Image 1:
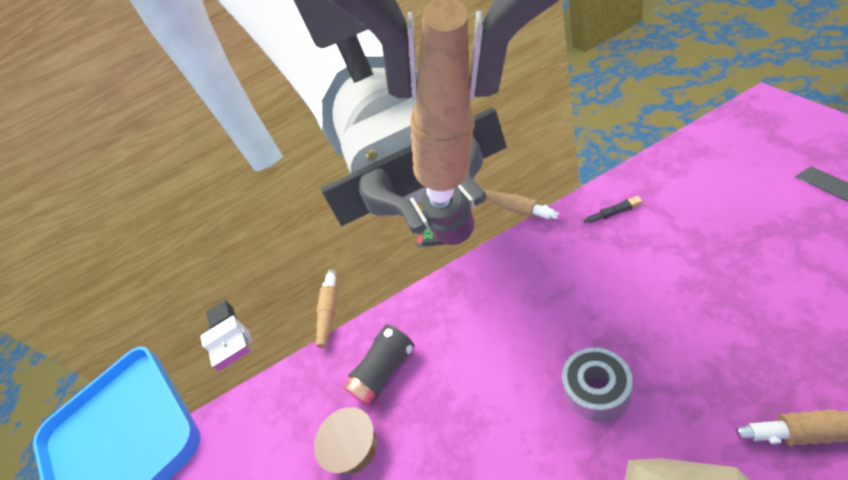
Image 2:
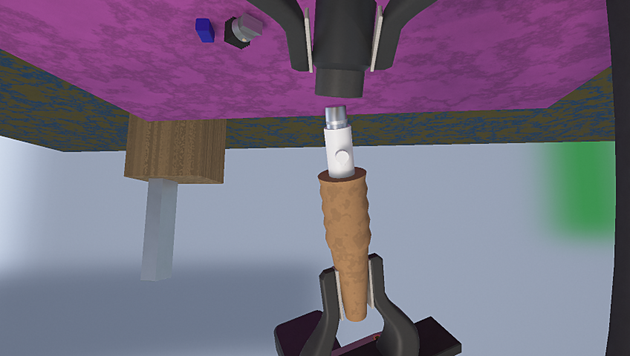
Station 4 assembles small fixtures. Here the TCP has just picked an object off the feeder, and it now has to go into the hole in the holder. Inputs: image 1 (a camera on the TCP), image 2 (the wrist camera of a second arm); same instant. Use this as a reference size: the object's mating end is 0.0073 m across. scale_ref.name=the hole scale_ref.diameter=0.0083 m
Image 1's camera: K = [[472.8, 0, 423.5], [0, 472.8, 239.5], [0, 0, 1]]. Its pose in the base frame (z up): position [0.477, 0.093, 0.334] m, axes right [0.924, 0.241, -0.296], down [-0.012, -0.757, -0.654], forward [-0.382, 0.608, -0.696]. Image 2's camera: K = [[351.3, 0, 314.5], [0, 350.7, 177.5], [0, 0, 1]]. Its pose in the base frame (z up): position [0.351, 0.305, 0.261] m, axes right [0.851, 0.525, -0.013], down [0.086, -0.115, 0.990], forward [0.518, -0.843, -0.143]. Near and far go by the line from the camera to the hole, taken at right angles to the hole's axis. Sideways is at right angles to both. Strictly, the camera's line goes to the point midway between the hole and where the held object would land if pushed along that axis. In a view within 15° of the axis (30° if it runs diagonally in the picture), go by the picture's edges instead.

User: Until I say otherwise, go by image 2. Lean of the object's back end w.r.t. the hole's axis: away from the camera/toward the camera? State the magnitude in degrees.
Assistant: away, 3°
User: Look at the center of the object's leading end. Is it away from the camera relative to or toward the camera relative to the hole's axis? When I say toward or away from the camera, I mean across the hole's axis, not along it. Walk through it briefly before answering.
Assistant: Image 2: leading end at (335, 105), hole at (338, 96)
Image 1: leading end at (439, 199), hole at (441, 198)
Let g be the gap along the axis, d the offset away from image 2's camera, and s the offset to the right in image 2
s ≈ -0.8 mm
In image 2 it looks 3.1 mm out along the axis: 1.0 g - 0.05 d = 3.1
In image 1 it looks -0.1 mm out along the axis: 0.43 g - 0.9 d + 0.08 s = -0.1
Solving: g = 3.2 mm, d = 1.6 mm
Answer: away
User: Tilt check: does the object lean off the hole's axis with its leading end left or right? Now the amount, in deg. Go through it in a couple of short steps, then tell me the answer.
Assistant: Leading end at (335, 105)
50 mm back along its center line: (348, 237)
If it were straight, that would be at (324, 240)
The difference has a component of 24.0 px right
At about 2.65 px/mm, that's 24.0 / 2.65 = 9.1 mm
Its back end leans asin(9.1 / 50) = 10° that way, so its leading end points left
Answer: left, 10°
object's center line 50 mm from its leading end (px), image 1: (442, 119)
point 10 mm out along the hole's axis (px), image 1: (436, 187)
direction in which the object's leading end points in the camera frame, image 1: [0.02, 0.35, 0.94]
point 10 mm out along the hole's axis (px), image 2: (335, 126)
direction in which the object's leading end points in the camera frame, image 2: [-0.12, -0.94, -0.31]
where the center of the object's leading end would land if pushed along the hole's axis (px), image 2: (335, 96)
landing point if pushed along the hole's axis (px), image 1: (441, 202)
